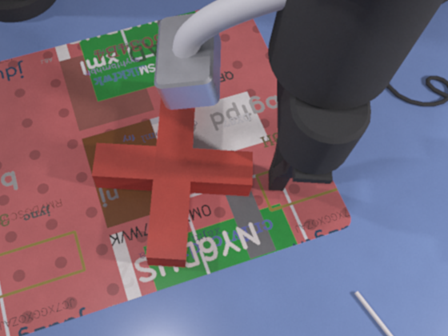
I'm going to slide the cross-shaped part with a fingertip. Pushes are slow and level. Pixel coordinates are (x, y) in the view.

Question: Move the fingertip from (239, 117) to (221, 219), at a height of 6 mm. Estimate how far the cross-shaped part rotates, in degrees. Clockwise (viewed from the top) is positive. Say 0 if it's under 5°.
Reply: 42
